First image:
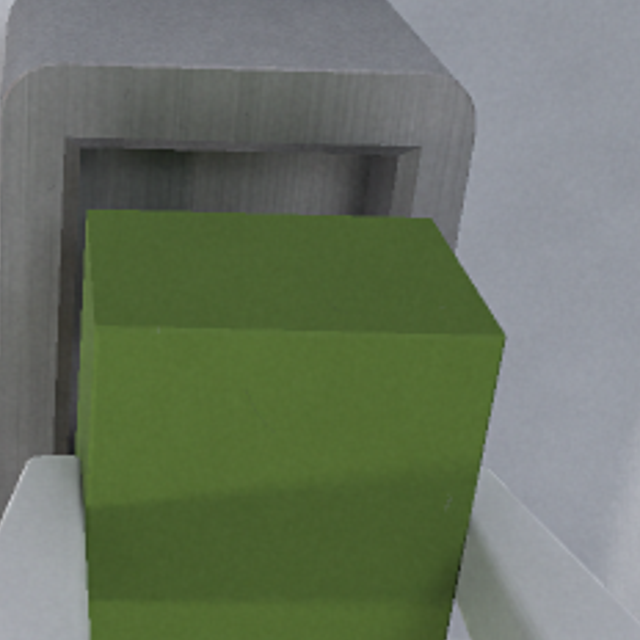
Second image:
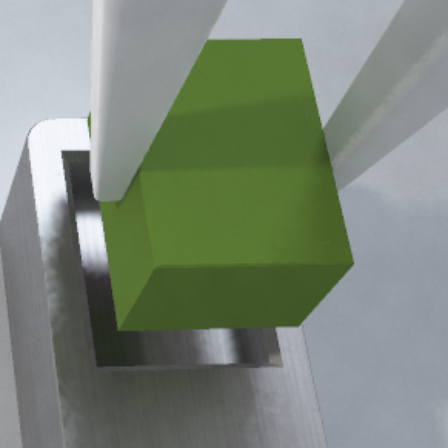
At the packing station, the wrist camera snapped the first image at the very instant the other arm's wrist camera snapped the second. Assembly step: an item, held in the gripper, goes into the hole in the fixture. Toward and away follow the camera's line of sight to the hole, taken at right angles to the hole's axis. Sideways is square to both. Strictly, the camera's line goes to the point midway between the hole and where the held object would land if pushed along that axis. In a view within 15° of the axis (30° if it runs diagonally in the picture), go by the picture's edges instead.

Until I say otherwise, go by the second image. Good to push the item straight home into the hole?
Yes. It's lined up and straight, so guide it straight in.
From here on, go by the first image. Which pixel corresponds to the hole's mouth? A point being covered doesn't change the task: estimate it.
[223, 350]
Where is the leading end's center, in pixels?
[237, 414]
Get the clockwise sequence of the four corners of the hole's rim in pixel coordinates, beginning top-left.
[80, 153], [402, 161], [348, 523], [65, 517]
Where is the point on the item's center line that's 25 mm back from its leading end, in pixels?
[269, 547]
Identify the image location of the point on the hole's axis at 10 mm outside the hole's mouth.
[233, 391]
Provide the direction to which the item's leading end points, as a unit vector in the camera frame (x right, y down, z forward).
[0.00, -0.42, 0.91]
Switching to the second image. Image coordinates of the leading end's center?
[188, 220]
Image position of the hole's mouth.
[168, 254]
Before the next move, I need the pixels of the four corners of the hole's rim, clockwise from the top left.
[70, 157], [232, 154], [273, 358], [98, 363]
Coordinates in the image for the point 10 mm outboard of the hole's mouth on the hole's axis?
[181, 232]
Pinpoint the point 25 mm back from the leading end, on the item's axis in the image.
[227, 154]
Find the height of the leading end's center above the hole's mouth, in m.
0.015 m
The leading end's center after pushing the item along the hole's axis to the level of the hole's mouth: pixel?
[167, 255]
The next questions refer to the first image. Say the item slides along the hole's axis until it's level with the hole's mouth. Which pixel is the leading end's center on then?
[222, 351]
